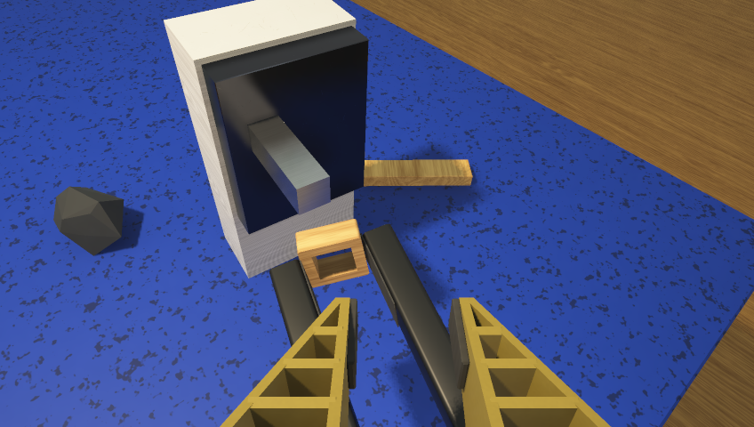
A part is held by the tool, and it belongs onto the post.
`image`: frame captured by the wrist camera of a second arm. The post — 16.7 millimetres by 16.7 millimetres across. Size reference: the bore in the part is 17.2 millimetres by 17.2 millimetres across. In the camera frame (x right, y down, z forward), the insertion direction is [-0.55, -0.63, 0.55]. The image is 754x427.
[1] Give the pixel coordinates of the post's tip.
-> (314, 196)

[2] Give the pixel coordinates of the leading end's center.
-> (331, 244)

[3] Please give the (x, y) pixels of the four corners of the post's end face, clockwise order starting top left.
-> (296, 189), (329, 176), (330, 202), (299, 215)

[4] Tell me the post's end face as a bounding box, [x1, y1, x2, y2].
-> [296, 176, 330, 215]

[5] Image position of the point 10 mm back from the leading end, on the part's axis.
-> (334, 261)

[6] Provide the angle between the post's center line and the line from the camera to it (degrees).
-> 50

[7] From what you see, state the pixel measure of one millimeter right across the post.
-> 2.2

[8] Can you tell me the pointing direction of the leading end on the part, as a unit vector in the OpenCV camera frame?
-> [-0.20, -0.72, 0.66]

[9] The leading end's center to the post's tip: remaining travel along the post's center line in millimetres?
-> 20 mm

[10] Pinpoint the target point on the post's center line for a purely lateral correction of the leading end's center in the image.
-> (335, 223)

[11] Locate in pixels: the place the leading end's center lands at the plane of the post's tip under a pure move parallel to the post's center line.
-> (311, 216)

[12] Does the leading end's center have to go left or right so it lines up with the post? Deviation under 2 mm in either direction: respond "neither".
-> Right

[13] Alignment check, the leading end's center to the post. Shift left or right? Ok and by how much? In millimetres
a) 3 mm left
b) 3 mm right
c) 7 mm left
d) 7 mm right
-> d

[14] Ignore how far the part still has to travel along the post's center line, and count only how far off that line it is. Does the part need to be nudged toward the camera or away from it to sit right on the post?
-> Toward it

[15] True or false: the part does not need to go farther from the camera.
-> True

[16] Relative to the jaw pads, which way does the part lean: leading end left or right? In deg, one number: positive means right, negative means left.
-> +10

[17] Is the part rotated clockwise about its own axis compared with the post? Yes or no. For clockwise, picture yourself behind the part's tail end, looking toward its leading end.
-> No

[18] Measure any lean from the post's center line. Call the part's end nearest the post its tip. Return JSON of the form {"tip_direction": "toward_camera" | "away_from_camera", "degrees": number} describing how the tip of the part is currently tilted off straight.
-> {"tip_direction": "away_from_camera", "degrees": 9}

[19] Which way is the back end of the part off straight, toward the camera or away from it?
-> Toward the camera, by 9°.

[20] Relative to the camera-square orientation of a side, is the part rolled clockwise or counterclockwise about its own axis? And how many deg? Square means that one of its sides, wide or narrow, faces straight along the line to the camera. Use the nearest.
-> 5 degrees counterclockwise
